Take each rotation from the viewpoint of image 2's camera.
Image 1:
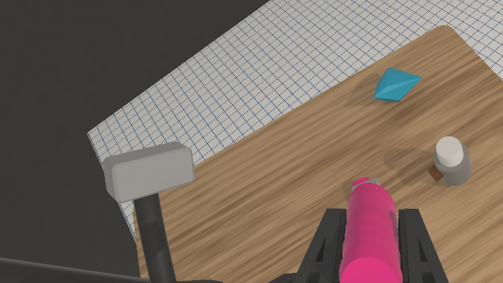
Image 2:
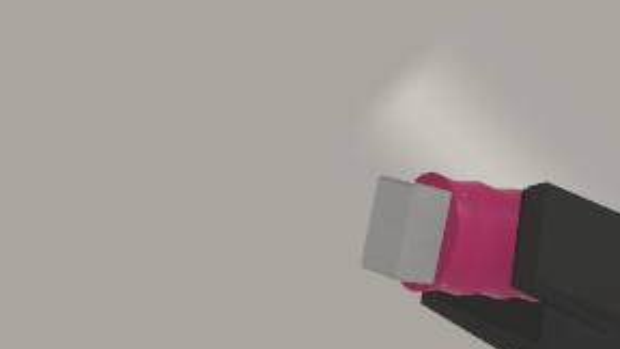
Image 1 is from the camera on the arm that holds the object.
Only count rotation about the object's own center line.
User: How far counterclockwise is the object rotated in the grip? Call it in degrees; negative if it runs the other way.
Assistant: -22
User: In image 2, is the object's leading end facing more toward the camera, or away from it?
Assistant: toward
